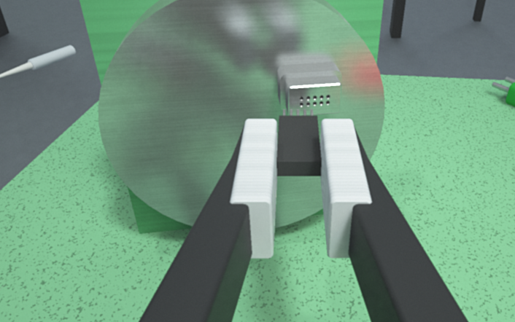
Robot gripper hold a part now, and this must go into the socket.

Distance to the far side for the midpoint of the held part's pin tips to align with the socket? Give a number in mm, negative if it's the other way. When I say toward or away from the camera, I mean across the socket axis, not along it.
-1

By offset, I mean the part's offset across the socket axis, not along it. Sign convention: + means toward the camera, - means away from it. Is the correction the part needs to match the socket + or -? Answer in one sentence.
The correction is +.

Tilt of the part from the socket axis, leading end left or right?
Right

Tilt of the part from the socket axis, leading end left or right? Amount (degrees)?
8 degrees right

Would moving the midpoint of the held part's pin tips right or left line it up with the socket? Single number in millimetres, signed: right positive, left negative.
8

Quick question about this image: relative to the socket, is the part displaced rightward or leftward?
It's displaced leftward.

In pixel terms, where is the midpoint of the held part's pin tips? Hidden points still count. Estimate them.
[297, 113]

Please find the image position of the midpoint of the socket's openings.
[314, 100]

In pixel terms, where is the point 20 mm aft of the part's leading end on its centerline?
[298, 142]

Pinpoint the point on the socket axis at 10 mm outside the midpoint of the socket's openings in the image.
[320, 113]

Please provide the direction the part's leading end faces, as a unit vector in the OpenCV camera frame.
[0.00, -0.51, 0.86]

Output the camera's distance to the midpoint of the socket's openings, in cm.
16.0 cm

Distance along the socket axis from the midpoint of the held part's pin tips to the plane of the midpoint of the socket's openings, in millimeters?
2 mm

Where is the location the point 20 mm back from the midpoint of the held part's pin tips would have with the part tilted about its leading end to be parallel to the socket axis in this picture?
[307, 142]

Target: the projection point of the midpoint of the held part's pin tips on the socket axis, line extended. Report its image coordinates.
[315, 103]

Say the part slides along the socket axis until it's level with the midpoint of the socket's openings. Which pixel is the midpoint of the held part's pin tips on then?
[297, 110]
